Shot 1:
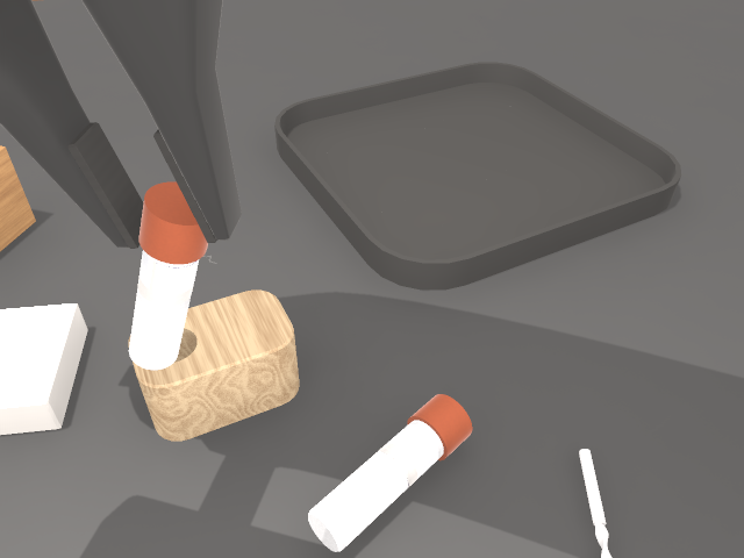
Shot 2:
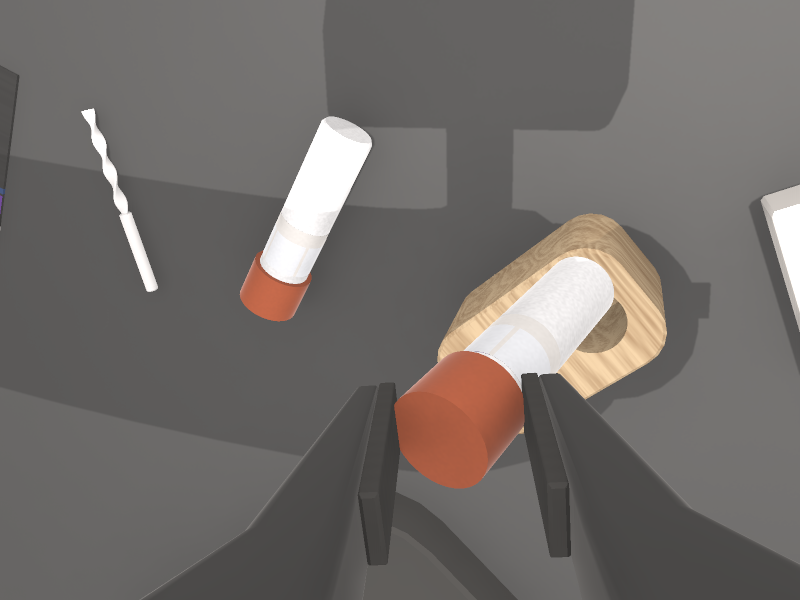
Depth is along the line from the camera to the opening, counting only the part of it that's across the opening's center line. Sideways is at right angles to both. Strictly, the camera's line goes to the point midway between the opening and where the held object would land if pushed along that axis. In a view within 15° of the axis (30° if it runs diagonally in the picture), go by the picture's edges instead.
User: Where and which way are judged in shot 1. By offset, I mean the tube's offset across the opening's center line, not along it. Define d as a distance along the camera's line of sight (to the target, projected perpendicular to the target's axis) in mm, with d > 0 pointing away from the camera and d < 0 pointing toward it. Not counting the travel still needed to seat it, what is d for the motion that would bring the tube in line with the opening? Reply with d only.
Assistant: 10.7

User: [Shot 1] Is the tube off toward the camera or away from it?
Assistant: toward

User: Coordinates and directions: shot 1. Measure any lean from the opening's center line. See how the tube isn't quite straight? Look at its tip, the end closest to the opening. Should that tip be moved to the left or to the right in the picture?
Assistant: Right

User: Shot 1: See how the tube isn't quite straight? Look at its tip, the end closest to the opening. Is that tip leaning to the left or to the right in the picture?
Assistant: Left

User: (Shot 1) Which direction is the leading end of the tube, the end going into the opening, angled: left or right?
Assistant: left

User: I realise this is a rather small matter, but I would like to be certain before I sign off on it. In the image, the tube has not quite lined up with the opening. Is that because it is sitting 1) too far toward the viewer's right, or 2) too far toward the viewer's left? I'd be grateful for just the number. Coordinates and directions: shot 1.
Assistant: 2

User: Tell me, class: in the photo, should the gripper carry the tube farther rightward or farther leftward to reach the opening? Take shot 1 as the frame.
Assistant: It should carry it farther rightward.
